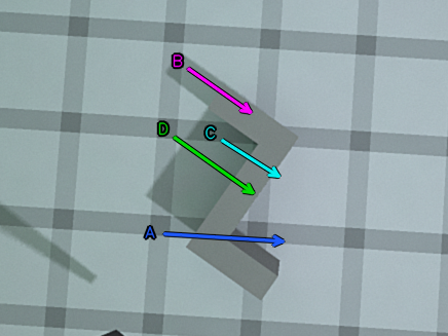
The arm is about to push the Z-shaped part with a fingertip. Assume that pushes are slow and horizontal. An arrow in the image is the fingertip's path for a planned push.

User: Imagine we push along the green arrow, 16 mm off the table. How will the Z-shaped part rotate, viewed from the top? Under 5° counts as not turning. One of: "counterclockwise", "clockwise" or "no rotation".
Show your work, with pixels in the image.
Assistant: The push goes from (174, 137) to (252, 192).
In the image, it goes mostly right.
The center of mass is at (245, 189).
The push's line passes through the center of mass.
Pushing right, through the center of mass, slides it with almost no turn.
Answer: no rotation
